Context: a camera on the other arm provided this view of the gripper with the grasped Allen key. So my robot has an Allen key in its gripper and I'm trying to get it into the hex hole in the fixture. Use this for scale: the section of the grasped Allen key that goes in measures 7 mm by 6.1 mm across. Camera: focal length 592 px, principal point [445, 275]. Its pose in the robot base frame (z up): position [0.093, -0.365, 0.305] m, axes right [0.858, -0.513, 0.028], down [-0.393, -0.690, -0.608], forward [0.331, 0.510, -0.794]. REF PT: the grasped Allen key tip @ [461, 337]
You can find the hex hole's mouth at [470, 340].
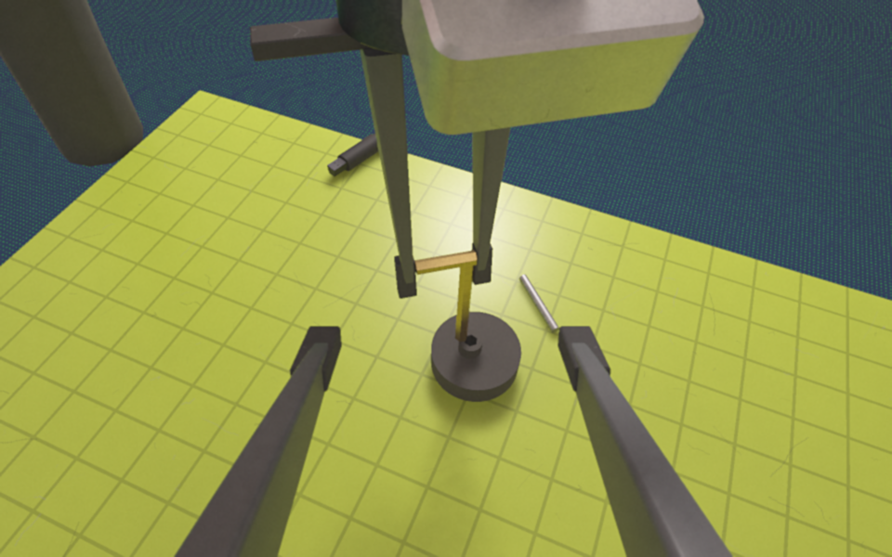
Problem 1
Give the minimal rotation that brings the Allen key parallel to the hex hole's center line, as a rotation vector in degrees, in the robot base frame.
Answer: [0, 0, 0]
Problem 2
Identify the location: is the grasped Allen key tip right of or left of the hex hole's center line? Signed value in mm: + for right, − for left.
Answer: -5.5
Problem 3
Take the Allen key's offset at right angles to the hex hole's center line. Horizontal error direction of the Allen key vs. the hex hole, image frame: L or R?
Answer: L
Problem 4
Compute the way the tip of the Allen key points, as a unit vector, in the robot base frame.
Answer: [0.01, 0.00, -1.00]
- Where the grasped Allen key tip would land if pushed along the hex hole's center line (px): [460, 339]
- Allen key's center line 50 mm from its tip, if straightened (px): [466, 283]
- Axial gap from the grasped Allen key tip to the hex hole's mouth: 2.2 mm
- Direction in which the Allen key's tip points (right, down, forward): [-0.02, 0.61, 0.80]
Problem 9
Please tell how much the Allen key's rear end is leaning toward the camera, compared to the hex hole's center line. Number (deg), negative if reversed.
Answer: 0
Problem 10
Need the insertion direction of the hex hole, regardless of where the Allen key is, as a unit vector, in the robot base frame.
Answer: [0.00, 0.00, -1.00]
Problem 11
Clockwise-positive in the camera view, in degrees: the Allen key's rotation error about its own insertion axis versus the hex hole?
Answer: 9°
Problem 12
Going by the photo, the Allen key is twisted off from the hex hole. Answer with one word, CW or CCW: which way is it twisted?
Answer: CW
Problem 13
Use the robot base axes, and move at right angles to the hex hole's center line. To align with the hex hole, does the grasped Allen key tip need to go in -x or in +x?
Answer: +x
